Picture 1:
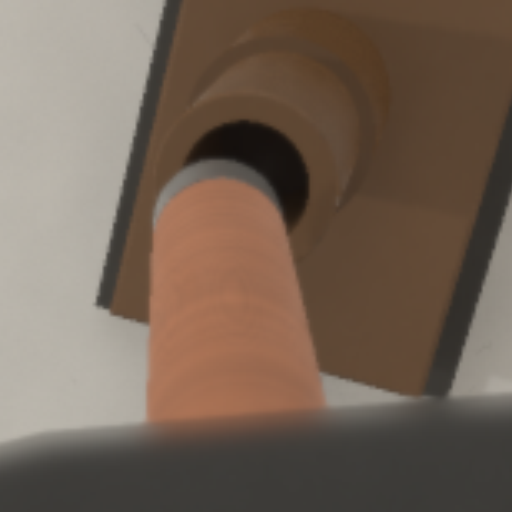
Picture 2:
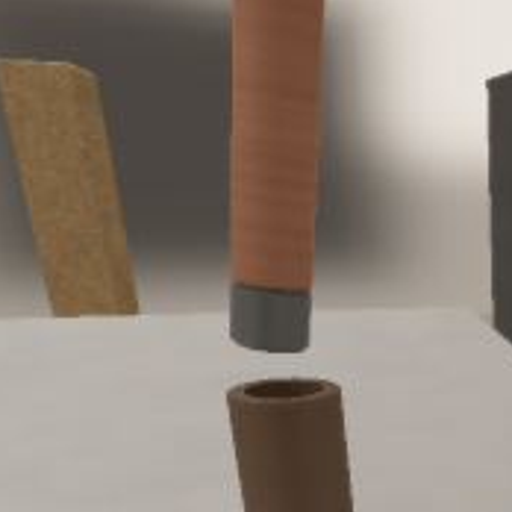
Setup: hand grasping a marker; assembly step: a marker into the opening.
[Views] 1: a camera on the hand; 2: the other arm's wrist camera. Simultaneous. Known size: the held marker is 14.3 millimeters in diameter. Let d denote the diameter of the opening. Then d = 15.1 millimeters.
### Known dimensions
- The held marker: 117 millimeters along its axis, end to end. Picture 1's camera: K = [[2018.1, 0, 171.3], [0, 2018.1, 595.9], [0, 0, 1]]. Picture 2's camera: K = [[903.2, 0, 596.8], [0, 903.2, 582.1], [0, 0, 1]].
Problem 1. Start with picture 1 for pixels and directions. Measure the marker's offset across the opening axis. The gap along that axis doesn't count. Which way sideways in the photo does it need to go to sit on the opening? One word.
right
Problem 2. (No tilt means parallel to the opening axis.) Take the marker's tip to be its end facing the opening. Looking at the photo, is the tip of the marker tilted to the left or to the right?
To the left.
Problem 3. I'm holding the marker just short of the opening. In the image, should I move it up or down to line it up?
up
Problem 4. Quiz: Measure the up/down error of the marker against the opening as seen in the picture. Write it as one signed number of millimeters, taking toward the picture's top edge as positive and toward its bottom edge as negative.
-2 mm
